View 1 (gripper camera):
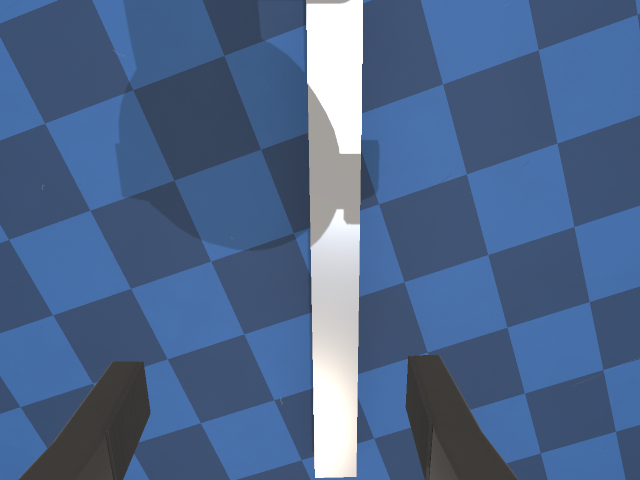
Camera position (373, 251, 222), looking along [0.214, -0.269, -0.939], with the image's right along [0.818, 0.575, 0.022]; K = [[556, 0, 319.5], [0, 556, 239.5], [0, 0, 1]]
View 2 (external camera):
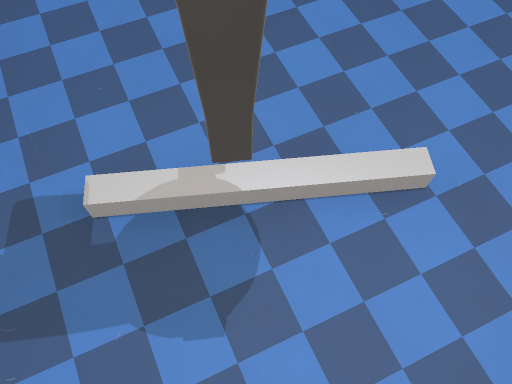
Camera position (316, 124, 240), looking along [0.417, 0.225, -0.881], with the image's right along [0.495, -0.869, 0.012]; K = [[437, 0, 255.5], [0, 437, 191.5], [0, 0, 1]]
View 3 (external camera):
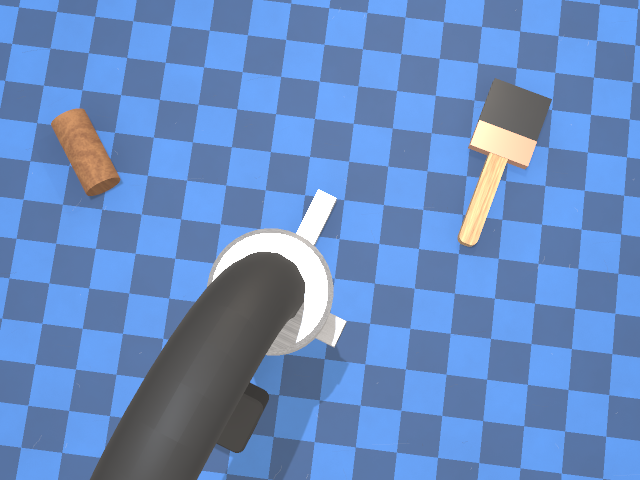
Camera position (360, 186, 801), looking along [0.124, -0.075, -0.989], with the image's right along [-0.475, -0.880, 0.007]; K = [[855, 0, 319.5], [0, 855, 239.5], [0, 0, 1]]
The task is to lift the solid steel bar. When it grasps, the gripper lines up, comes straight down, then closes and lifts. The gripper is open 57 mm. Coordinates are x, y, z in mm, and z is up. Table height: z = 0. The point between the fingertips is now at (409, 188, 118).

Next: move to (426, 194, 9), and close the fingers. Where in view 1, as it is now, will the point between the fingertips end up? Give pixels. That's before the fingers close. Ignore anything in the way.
(335, 238)

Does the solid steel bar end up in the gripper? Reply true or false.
true

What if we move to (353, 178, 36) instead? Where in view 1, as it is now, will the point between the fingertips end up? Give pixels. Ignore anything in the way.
(136, 186)

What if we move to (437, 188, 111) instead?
(377, 422)

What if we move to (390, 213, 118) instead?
(266, 255)

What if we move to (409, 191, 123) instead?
(282, 389)

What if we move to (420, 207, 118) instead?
(369, 349)

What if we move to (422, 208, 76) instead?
(362, 273)

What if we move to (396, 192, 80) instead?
(252, 271)
